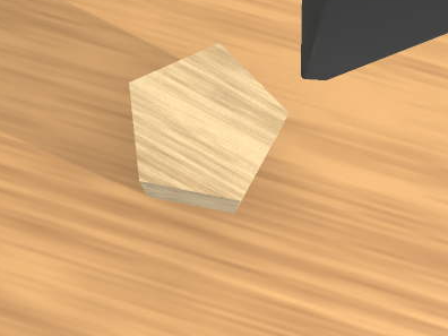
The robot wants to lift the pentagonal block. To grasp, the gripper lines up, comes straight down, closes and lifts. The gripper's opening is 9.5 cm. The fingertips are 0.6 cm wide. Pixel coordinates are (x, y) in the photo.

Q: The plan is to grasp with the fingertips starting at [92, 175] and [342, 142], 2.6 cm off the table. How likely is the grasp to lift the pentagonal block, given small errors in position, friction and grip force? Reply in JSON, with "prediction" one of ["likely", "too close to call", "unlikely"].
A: {"prediction": "likely"}
